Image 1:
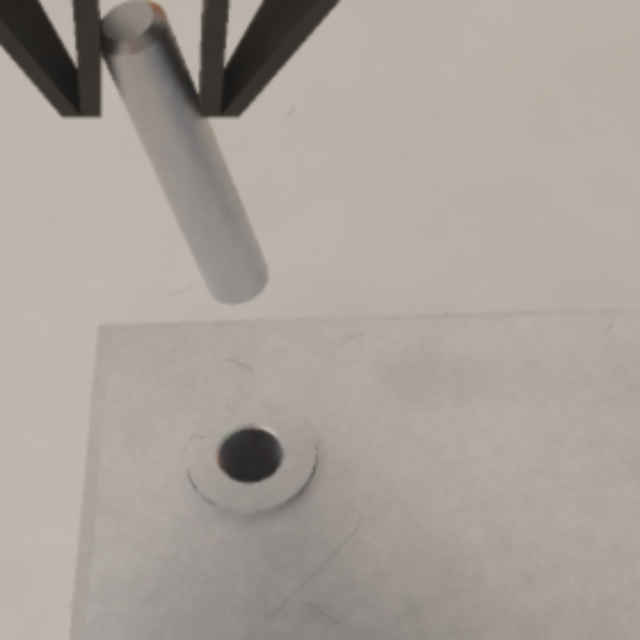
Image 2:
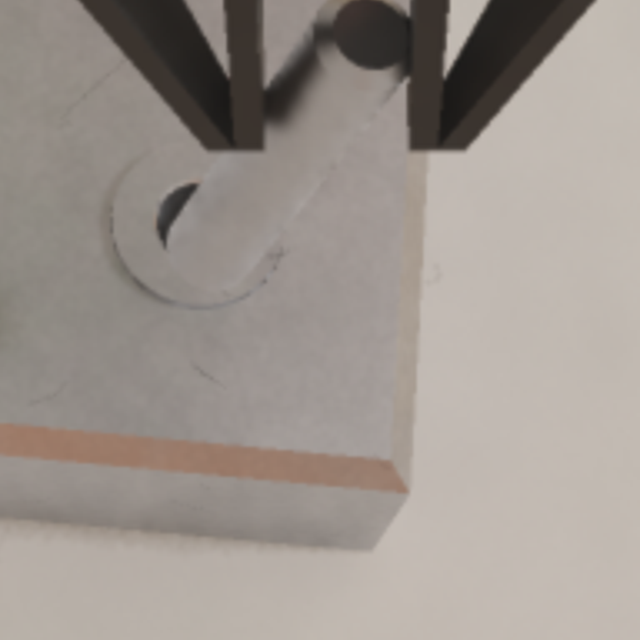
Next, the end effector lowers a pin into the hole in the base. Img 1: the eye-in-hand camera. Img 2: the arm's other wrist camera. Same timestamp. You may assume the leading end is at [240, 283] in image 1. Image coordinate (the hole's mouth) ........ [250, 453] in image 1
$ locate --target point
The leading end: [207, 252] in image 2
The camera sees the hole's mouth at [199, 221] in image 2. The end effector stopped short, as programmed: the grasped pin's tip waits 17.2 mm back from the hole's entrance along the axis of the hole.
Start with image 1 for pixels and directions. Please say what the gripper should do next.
Swing the pin's back end 9 degrees to the right, pivoting on its leading end. Move the pin 1.7 mm to the left and 8.5 mm nearer to the camera. Then push it straight in.
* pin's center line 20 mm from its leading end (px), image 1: [184, 153]
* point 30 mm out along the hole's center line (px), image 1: [219, 276]
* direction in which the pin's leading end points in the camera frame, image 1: [0.31, 0.56, 0.77]
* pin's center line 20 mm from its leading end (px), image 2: [287, 146]
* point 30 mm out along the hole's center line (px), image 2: [240, 60]
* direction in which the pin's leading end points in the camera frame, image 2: [-0.26, 0.26, 0.93]
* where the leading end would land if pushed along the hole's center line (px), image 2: [186, 330]
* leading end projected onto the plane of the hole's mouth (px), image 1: [255, 382]
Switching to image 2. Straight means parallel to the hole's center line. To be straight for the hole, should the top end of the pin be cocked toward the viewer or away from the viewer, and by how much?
Toward the viewer, 2°
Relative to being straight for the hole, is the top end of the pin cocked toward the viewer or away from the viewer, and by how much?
Away from the viewer, 2°
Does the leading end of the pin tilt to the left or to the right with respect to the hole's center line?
left
